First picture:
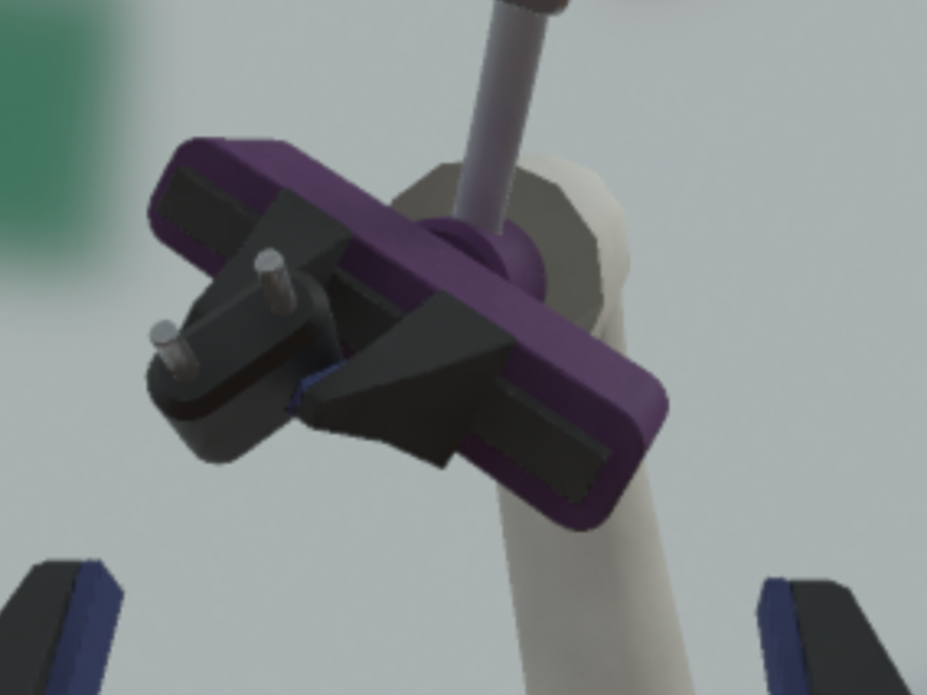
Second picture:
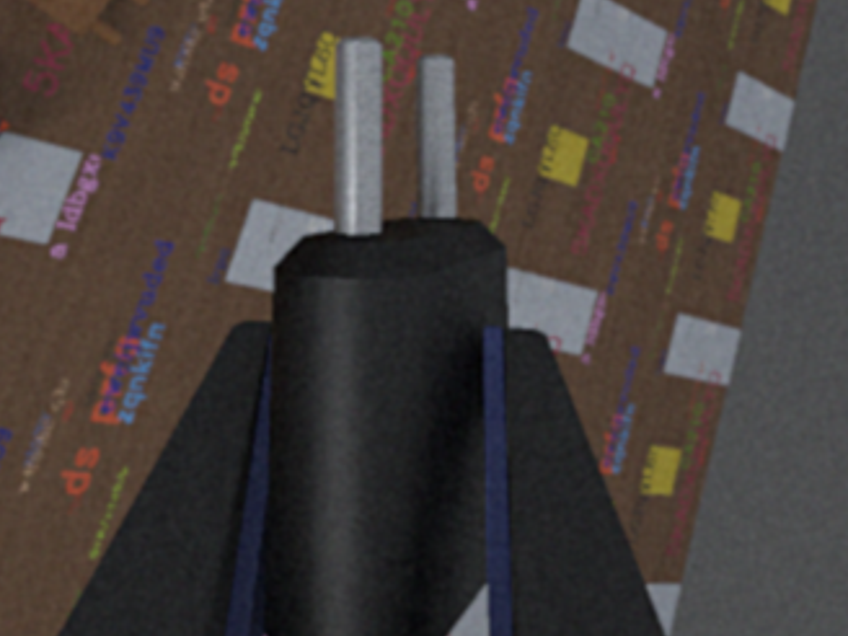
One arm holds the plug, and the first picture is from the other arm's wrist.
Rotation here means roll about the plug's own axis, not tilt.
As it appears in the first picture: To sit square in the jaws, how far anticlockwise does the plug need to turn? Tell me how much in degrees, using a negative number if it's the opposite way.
+18
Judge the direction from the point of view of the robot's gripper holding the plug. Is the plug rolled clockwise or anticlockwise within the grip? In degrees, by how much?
18 degrees anticlockwise
